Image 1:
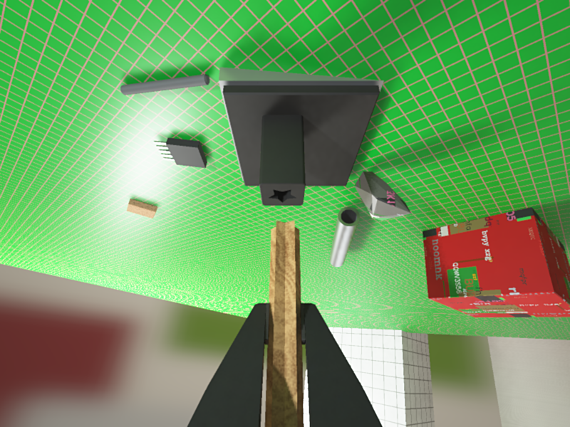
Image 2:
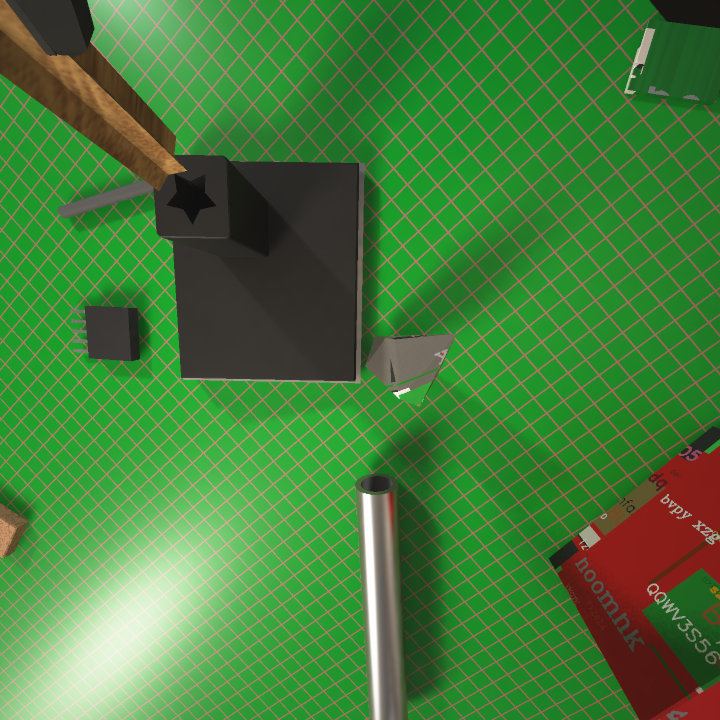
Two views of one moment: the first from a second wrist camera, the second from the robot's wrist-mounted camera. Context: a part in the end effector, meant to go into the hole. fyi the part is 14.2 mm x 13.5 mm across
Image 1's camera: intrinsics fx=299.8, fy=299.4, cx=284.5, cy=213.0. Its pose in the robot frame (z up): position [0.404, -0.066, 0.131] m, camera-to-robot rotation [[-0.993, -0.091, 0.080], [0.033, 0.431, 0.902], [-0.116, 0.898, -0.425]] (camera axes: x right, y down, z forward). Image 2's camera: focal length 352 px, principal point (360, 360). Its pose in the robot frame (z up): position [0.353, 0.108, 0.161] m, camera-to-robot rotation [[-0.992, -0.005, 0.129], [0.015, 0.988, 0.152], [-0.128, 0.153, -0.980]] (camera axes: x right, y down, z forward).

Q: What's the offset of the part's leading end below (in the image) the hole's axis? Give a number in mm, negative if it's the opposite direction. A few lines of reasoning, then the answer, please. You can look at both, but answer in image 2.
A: Tip at (160, 162), hole at (191, 196)
Gap along the axis ≈ 18.8 mm
Pushed straight in, it lands at (195, 186)
Its miss has a component of 10.0 px toward the top of the picture
Scale that way ≈ 3.48 px/mm
Offset = 10.0 / 3.48 = 2.9 mm
Answer: -2.9
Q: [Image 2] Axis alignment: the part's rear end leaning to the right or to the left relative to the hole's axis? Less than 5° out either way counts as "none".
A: none
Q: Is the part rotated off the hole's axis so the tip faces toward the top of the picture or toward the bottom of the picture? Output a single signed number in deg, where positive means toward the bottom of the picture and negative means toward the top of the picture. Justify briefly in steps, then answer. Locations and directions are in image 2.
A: Tip at (160, 162)
30 mm back along its center line: (55, 69)
If it were straight, that would be at (58, 91)
The difference has a component of 22.5 px toward the top of the picture
At about 6.68 px/mm, that's 22.5 / 6.68 = 3.4 mm
Its rear end leans asin(3.4 / 30) = 7° that way, so its tip points toward the bottom of the picture
Answer: +7
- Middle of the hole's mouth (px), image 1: (282, 195)
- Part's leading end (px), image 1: (285, 226)
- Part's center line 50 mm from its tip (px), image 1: (284, 332)
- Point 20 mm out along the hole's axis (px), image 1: (282, 230)
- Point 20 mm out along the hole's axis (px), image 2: (152, 172)
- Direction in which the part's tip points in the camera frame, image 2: [0.02, -0.04, 1.00]
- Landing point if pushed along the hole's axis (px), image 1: (285, 193)
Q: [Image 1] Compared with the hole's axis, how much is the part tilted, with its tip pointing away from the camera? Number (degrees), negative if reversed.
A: +6
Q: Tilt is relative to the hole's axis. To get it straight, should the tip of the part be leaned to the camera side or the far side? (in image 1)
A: Lean it 6° to the camera side.
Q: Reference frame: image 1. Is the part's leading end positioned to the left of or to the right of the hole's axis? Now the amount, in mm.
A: Right, 1.5 mm
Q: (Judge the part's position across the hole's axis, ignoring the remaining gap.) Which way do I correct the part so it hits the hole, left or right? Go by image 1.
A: left
